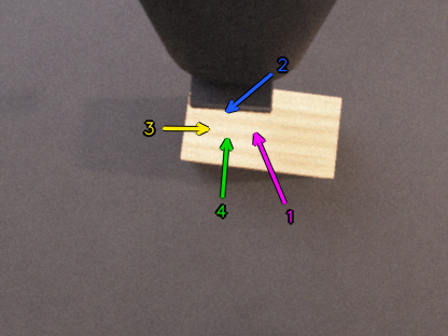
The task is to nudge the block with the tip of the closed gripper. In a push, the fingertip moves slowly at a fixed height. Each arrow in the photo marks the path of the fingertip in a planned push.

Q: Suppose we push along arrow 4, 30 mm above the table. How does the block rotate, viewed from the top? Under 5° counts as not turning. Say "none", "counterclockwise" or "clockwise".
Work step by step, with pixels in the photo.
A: The push goes from (222, 196) to (227, 140).
In the photo, it goes mostly up.
The center of mass is at (259, 132).
The push's line passes left of the center of mass.
Pushing up, left of the center of mass, turns it clockwise.
Answer: clockwise
